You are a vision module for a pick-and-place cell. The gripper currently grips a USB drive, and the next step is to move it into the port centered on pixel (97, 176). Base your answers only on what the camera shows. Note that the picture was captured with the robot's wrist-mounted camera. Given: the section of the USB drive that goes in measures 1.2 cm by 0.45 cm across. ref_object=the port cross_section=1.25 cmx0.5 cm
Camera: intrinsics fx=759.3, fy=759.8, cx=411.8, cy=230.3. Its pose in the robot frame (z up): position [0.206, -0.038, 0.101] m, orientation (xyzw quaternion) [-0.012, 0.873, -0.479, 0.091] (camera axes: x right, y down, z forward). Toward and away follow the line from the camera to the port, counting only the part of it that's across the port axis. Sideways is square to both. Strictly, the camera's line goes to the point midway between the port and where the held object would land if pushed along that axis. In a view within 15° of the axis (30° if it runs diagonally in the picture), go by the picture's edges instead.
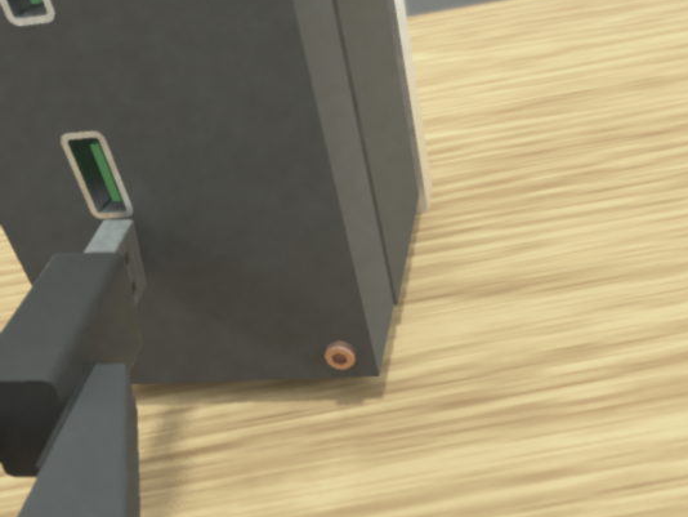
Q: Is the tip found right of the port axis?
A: yes
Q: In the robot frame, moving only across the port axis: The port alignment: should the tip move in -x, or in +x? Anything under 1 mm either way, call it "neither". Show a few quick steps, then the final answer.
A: Move right ≈ -10.1 mm, along [-0.63, 0.00, -0.78]
Move away from the camera ≈ -7.4 mm, along [0.78, 0.00, -0.63]
x: -10.1 × -0.63 + -7.4 × 0.78 = 0.6 mm
=> neither
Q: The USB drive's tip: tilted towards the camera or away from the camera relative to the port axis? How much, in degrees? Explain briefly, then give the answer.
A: If it were straight, the USB drive would be seen about 43° from end-on
It's seen about 38° from end-on
Its back end leans 43 - 38 = 5° towards the camera, so its tip points away from the camera
=> away, 5 deg
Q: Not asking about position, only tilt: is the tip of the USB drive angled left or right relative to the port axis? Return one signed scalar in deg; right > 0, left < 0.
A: -5
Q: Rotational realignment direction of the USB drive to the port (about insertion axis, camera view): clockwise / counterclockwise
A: counterclockwise
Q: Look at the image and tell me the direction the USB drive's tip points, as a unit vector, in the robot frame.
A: [0.13, -0.99, 0.00]
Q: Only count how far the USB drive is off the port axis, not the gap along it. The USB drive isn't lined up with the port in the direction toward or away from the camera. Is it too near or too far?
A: Too far
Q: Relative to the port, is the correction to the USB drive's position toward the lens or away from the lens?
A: Toward the lens
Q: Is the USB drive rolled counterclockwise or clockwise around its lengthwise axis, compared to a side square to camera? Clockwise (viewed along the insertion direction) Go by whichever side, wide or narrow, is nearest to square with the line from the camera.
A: counterclockwise
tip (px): (126, 252)
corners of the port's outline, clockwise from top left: (66, 139), (98, 136), (128, 211), (97, 213)
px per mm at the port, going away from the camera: 5.3
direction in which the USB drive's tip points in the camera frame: [-0.02, -0.52, 0.85]
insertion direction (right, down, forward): [0.11, -0.54, 0.83]
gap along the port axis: 1.7 mm
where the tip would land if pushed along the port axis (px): (130, 246)
